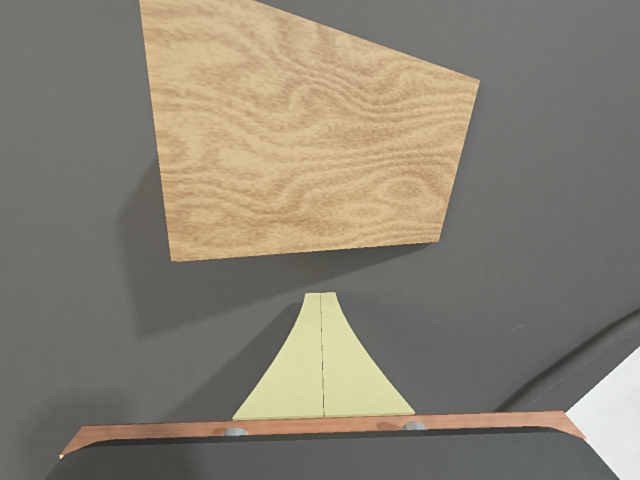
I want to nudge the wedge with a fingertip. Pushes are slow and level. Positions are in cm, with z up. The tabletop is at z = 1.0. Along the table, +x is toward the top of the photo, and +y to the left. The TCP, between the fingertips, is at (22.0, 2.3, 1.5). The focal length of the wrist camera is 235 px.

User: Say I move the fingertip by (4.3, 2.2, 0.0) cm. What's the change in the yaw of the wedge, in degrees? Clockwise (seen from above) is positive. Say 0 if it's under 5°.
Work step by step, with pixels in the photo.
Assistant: The push goes from (320, 297) to (263, 197).
In the photo, it goes mostly up.
The center of mass is at (306, 154).
The push's line passes left of the center of mass.
Pushing up, left of the center of mass, turns it clockwise.
Answer: 14

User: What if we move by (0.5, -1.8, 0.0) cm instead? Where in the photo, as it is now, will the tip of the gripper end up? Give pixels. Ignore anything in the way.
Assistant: (362, 286)
